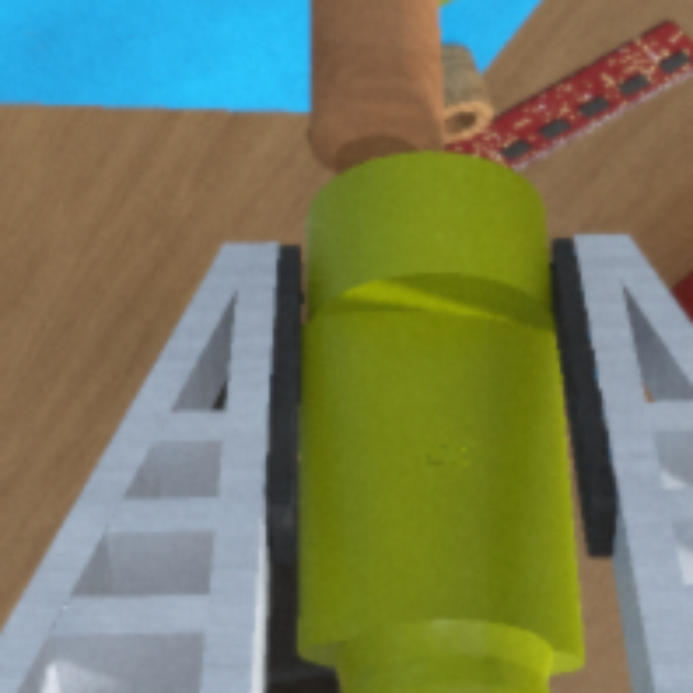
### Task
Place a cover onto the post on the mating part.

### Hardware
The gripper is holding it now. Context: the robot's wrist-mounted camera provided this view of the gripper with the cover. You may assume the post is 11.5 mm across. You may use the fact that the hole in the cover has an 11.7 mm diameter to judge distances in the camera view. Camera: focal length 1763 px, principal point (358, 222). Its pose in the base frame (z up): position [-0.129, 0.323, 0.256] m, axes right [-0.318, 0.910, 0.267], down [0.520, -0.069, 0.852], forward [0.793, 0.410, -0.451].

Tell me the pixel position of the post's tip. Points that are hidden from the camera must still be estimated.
(377, 161)
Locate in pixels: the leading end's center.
(425, 218)
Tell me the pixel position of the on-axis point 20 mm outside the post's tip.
(382, 372)
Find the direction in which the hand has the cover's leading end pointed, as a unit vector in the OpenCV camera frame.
[-0.01, -0.84, 0.54]
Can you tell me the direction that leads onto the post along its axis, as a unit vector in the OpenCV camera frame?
[-0.01, -0.84, 0.54]
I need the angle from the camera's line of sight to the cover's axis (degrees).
57°
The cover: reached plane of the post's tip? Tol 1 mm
no
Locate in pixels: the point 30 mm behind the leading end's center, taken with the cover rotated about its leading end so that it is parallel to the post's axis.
(439, 556)
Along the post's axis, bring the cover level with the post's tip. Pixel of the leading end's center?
(424, 176)
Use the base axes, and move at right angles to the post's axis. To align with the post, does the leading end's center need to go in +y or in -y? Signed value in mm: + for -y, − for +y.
4.3
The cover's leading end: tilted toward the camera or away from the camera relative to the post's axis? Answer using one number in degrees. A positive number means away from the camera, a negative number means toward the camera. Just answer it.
0
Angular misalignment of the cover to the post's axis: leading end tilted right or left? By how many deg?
0°
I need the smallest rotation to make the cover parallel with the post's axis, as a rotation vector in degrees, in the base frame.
[0, 0, 0]
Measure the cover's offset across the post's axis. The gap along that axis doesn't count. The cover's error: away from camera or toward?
Away from the camera.
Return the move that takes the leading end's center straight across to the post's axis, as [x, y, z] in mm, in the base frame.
[-0.9, -4.3, -1.2]
